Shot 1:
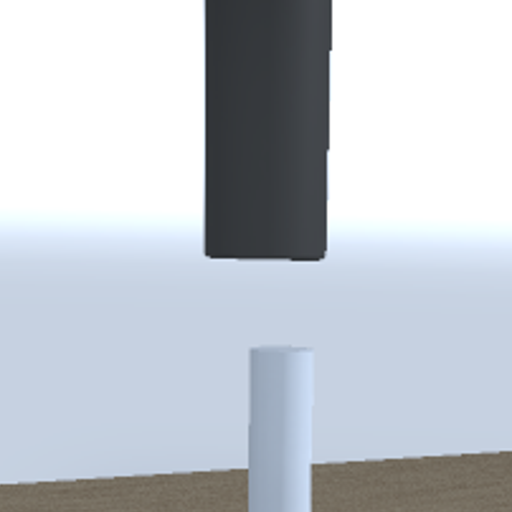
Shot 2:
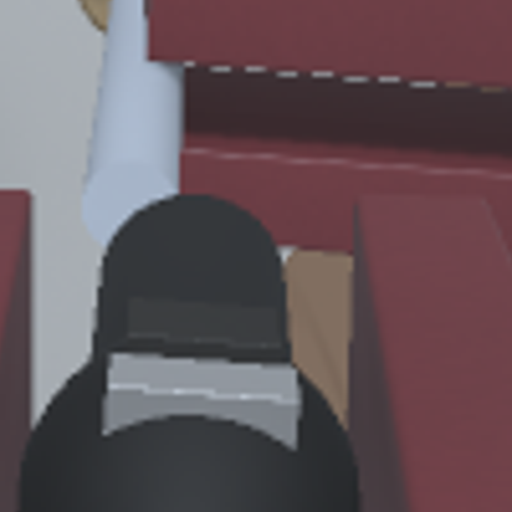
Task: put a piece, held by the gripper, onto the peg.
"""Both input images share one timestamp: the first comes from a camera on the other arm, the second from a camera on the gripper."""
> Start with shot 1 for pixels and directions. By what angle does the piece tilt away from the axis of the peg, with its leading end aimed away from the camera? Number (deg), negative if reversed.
0
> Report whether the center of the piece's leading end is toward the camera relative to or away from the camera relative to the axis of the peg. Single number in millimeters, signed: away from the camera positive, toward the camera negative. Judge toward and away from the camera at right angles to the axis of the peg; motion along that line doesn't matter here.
-3.8
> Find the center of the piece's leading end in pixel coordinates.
[264, 258]
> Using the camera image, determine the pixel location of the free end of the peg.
[281, 349]
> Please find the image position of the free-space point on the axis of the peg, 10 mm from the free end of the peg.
[283, 231]
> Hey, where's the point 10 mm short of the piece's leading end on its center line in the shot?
[266, 132]
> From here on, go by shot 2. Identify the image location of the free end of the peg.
[129, 207]
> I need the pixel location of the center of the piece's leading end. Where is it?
[192, 280]
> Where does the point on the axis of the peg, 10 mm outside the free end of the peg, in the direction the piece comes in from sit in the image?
[125, 261]
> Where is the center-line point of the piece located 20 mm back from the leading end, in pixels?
[190, 411]
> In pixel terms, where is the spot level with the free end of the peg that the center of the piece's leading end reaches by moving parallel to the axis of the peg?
[193, 238]
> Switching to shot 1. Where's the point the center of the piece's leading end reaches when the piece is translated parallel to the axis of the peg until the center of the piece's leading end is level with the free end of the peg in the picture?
[263, 352]
